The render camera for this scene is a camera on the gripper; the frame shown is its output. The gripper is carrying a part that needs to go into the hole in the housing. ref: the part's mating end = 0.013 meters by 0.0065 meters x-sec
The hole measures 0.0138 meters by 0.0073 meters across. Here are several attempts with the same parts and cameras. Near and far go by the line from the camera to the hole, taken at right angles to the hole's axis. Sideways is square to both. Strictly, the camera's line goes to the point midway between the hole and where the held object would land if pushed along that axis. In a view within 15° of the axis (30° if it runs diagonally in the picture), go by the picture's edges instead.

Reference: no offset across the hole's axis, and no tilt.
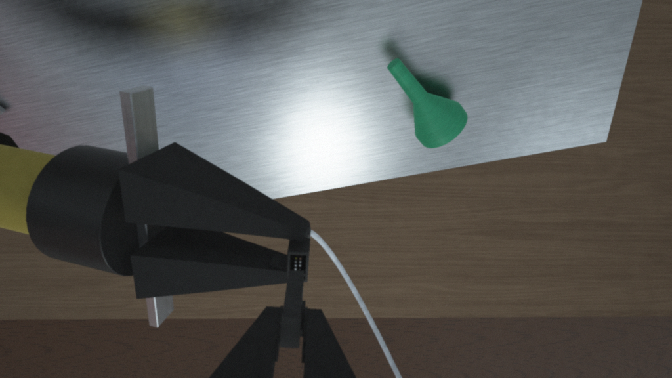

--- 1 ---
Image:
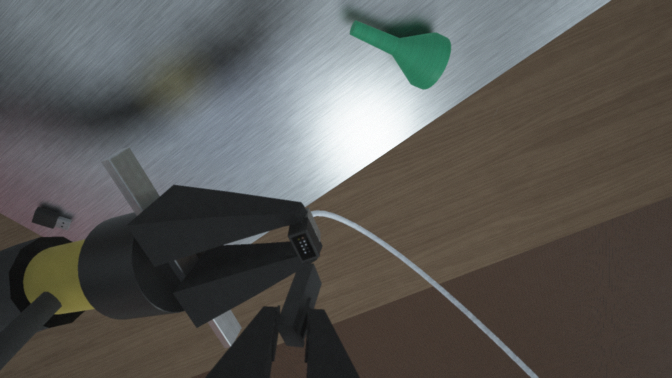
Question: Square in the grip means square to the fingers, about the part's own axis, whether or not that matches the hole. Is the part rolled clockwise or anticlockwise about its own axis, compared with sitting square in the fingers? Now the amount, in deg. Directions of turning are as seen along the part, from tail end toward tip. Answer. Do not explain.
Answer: Anticlockwise, 18°
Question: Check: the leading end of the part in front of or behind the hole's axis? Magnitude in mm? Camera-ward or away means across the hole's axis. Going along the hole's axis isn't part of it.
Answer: In front, 2 mm
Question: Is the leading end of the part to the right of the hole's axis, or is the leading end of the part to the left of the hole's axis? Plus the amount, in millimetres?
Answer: Right, 4 mm
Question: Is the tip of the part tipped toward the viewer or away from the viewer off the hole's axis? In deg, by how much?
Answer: Toward, 18°
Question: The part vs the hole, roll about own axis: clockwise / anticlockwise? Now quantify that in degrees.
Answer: Clockwise, 10°
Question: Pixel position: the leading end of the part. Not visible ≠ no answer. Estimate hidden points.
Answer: [310, 272]
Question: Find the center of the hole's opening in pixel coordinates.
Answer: [303, 247]
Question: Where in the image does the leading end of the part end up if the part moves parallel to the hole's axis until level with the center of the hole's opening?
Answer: [312, 243]
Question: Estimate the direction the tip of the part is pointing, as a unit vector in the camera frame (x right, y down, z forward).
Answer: [0.23, -0.64, 0.73]
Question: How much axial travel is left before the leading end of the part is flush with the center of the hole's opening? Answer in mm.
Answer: 23 mm

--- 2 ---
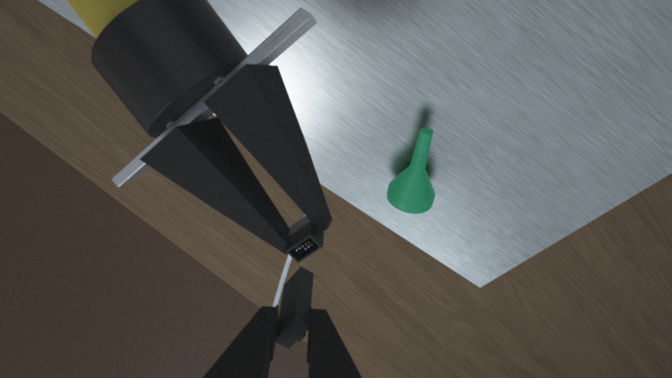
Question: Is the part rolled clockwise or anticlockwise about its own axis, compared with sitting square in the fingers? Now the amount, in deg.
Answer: Clockwise, 32°
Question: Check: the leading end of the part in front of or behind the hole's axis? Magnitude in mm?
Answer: In front, 4 mm
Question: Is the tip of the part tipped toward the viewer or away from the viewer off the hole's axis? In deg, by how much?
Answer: Toward, 3°
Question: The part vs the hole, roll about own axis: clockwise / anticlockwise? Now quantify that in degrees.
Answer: Anticlockwise, 14°
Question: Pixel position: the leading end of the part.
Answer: [298, 278]
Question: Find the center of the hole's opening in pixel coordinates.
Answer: [303, 249]
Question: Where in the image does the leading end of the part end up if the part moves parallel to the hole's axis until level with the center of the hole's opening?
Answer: [304, 242]
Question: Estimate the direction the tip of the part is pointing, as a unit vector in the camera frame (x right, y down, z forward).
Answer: [0.01, -0.50, 0.87]
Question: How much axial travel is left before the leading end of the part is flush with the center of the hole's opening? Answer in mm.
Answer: 26 mm

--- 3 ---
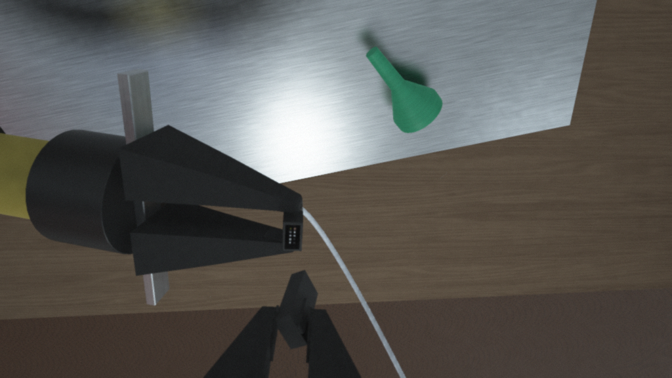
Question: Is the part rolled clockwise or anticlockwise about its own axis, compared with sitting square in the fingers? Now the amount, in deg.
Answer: Anticlockwise, 29°
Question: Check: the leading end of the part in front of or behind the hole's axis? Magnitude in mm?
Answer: Behind, 6 mm
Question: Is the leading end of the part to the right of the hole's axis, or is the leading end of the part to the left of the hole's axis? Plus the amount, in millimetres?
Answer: Right, 6 mm
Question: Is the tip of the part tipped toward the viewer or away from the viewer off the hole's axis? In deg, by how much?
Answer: Away, 1°
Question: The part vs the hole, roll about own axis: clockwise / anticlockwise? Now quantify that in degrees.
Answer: Anticlockwise, 29°
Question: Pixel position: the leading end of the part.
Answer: [305, 283]
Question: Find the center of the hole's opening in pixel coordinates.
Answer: [292, 237]
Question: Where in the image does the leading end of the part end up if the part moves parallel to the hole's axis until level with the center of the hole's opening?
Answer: [304, 246]
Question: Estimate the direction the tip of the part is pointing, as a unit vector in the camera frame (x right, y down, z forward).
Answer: [0.12, -0.40, 0.91]
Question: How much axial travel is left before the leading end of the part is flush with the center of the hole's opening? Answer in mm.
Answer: 28 mm

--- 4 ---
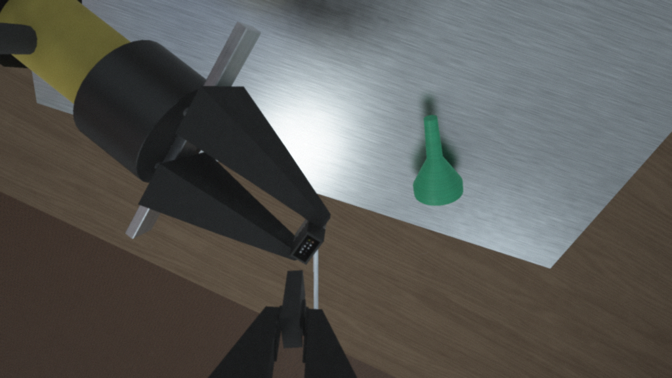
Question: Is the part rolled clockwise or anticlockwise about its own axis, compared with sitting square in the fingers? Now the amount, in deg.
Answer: Anticlockwise, 8°
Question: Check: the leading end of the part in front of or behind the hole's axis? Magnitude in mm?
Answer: Behind, 2 mm
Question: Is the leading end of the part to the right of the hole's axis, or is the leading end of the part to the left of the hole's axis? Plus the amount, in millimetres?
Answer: Left, 1 mm
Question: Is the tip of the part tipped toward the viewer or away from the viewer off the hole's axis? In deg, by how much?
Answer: Toward, 2°
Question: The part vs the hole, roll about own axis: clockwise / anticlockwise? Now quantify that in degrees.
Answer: Anticlockwise, 36°
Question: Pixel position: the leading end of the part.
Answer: [296, 282]
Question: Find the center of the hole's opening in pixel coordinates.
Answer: [306, 248]
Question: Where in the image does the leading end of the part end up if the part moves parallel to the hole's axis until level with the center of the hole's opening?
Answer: [303, 252]
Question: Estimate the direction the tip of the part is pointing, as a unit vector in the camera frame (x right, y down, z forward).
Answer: [-0.01, -0.41, 0.91]
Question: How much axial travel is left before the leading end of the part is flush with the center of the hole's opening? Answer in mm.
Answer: 25 mm

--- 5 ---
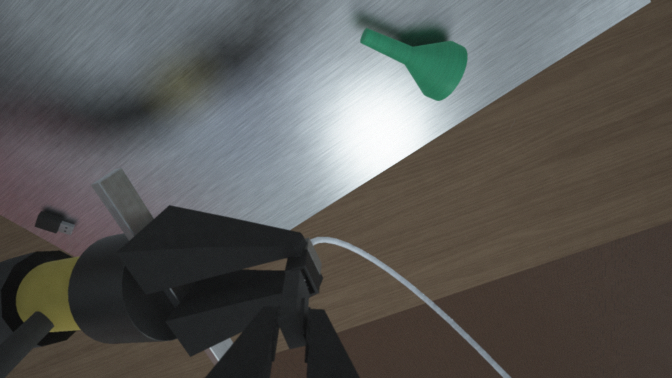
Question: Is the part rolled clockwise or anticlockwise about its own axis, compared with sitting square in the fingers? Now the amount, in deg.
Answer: Anticlockwise, 21°
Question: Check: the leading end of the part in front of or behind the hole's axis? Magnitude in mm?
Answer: In front, 3 mm
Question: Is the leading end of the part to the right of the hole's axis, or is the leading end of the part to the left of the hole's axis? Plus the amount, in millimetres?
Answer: Left, 2 mm
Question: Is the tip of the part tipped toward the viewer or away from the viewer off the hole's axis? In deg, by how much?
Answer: Away, 1°
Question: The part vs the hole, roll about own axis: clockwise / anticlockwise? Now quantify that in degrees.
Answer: Clockwise, 5°
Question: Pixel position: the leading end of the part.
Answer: [297, 282]
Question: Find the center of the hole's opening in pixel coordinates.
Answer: [301, 283]
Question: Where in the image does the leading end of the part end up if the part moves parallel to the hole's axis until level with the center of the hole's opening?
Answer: [298, 277]
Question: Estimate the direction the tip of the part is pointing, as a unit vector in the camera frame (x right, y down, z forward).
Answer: [-0.01, -0.41, 0.91]
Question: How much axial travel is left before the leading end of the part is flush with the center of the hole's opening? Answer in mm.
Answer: 4 mm

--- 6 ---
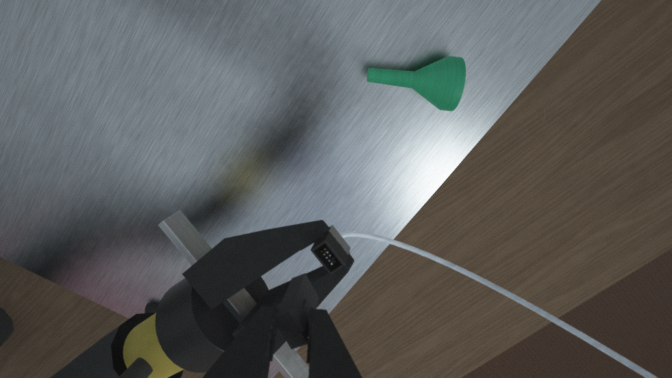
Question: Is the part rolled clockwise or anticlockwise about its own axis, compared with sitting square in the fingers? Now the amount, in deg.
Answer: Anticlockwise, 31°
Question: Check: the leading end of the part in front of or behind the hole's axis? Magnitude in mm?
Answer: Behind, 4 mm
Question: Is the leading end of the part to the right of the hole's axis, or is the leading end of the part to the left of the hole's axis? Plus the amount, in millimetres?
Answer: Left, 4 mm
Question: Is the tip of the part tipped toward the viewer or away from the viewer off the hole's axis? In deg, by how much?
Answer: Toward, 4°
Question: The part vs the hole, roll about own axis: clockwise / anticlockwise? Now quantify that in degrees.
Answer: Clockwise, 12°
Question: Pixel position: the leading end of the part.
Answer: [305, 287]
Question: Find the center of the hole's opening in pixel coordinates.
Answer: [327, 257]
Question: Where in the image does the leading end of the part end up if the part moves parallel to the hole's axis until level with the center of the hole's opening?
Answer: [317, 261]
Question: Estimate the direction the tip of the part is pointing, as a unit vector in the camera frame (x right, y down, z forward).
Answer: [0.13, -0.31, 0.94]
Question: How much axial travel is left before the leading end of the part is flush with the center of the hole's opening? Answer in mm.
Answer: 27 mm
